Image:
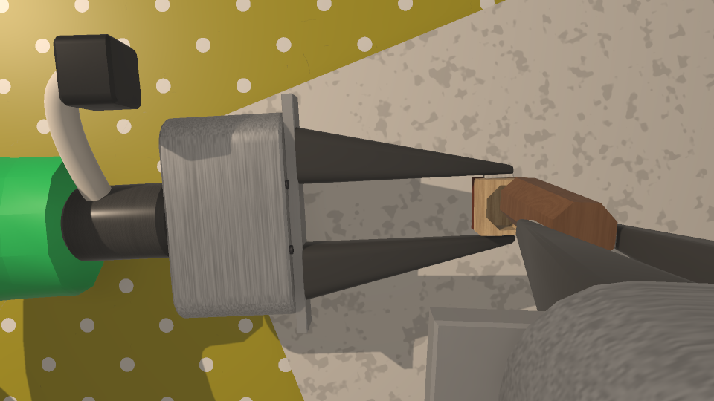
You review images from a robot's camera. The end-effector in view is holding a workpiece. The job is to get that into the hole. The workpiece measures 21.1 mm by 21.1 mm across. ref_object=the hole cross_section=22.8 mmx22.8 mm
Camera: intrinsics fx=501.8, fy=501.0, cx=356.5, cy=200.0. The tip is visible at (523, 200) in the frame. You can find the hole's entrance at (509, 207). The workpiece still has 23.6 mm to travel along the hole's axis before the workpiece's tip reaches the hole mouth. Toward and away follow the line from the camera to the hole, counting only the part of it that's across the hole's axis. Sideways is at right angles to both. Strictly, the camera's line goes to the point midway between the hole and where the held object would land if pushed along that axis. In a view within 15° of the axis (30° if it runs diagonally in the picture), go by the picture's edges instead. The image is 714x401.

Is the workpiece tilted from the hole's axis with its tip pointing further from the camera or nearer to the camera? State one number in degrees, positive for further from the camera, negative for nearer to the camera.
-1
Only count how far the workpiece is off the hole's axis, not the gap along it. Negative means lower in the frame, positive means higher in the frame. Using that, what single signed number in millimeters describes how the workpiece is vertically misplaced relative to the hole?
+5.6 mm
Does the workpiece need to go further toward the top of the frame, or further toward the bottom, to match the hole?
Further toward the bottom
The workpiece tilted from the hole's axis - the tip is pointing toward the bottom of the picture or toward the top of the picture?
up
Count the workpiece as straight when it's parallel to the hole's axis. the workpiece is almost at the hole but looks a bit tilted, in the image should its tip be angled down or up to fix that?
its tip should be angled down.
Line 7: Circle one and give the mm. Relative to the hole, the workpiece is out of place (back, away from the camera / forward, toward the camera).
Forward, toward the camera, 2.6 mm
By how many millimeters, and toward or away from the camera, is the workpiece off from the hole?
2.6 mm toward the camera.
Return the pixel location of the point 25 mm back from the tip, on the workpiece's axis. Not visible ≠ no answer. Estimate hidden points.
(542, 211)
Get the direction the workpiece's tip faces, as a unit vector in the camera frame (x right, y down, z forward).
[0.02, -0.17, 0.98]
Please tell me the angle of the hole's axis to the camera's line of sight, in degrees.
17
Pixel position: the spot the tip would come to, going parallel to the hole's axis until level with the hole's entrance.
(508, 195)
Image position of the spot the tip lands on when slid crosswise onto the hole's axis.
(524, 214)
